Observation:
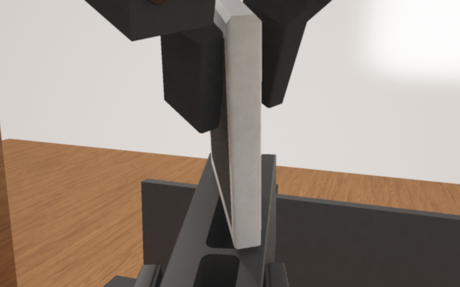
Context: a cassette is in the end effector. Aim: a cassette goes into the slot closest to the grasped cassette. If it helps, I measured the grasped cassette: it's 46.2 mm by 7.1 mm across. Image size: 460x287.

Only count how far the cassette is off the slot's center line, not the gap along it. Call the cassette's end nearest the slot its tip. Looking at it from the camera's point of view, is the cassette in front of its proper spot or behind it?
front

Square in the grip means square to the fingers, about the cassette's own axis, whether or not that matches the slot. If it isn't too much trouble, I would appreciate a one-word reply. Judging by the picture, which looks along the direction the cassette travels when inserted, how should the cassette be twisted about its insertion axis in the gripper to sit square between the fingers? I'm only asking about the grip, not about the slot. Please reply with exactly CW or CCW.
CCW

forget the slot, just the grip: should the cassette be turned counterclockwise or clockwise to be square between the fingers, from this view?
counterclockwise

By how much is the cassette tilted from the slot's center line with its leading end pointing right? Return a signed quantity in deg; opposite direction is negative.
-1

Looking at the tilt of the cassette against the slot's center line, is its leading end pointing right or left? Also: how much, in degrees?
left, 1°

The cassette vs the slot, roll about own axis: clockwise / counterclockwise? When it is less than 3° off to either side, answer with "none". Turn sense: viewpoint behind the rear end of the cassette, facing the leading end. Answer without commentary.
counterclockwise

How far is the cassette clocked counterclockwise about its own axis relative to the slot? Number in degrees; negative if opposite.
18
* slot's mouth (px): [235, 196]
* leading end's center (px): [233, 200]
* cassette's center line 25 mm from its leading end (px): [230, 126]
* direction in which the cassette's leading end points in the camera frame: [0.01, 0.86, 0.51]

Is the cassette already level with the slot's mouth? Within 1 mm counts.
yes
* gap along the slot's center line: 1 mm
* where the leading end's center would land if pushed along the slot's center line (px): [233, 202]
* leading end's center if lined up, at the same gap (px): [235, 194]
